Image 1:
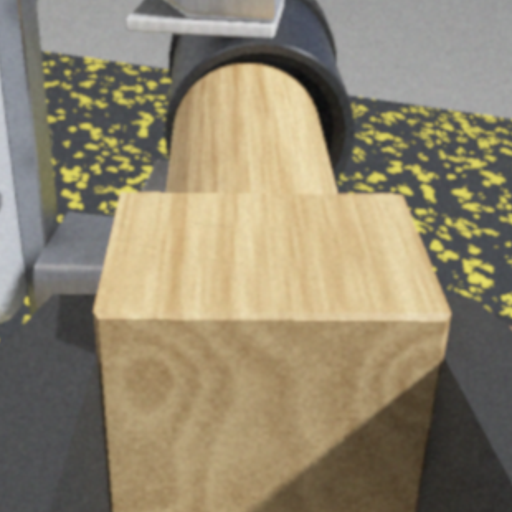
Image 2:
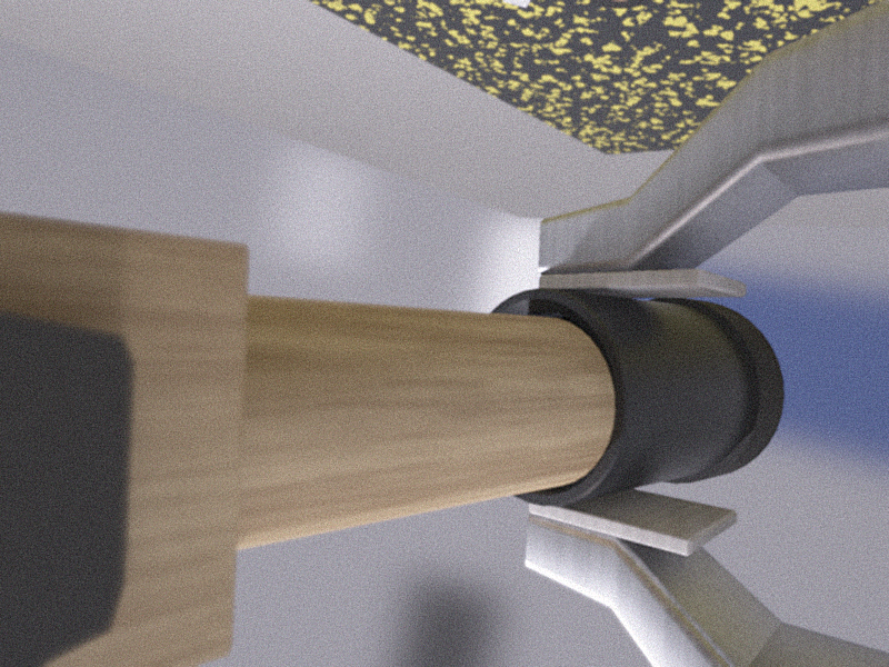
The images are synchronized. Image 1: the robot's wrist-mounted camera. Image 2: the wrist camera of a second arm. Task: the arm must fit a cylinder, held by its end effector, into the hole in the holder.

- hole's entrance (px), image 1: [259, 135]
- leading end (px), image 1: [246, 133]
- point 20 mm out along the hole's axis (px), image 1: [264, 183]
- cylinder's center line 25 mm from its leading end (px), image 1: [250, 195]
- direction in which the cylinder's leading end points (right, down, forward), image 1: [0.00, -0.48, 0.88]
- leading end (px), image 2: [543, 400]
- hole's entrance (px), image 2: [532, 395]
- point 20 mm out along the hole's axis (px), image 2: [439, 400]
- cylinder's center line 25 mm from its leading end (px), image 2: [421, 407]
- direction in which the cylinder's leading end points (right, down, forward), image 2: [0.77, 0.03, 0.64]
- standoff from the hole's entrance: 0.2 mm
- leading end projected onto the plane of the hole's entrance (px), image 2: [544, 400]
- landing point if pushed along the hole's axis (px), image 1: [246, 133]
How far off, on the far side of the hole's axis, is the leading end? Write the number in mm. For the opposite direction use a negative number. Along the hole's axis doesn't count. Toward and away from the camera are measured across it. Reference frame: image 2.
-2.4
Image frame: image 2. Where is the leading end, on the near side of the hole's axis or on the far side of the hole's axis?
near side
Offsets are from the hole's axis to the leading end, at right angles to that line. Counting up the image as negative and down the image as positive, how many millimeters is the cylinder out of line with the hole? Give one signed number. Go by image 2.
+0.9 mm
